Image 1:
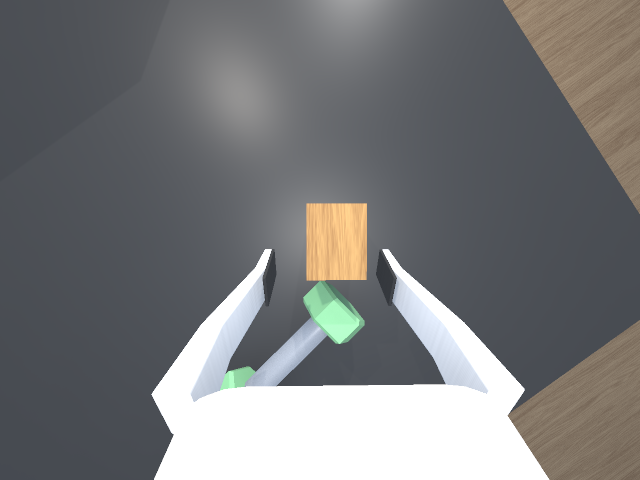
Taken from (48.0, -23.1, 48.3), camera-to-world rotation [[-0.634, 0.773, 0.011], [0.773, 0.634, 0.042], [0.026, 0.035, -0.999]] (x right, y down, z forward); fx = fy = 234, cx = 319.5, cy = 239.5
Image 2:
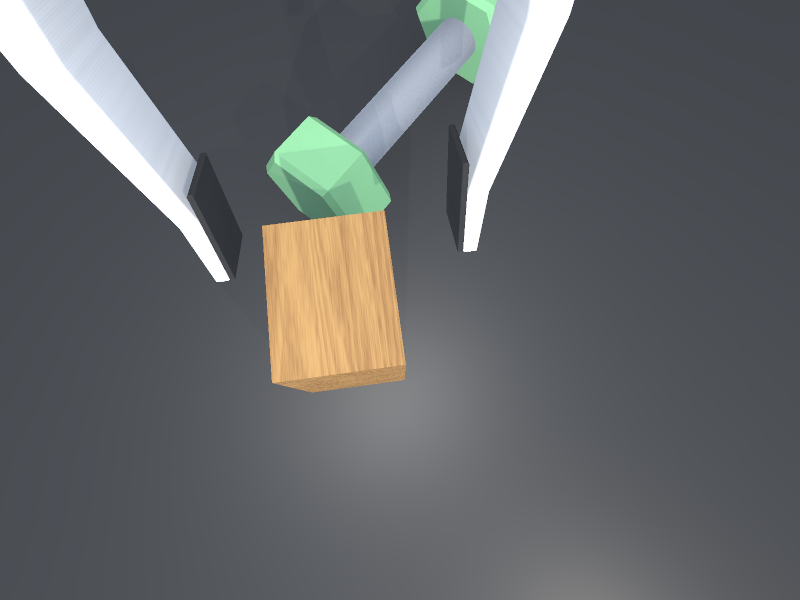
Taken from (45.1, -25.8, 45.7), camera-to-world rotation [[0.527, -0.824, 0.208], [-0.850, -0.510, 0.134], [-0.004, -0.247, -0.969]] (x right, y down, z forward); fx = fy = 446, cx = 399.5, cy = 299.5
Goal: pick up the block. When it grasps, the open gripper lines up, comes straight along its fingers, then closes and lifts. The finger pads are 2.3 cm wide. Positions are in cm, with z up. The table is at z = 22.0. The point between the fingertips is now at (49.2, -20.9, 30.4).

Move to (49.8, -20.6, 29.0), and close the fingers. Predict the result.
It's held firmly, and lifts cleanly.
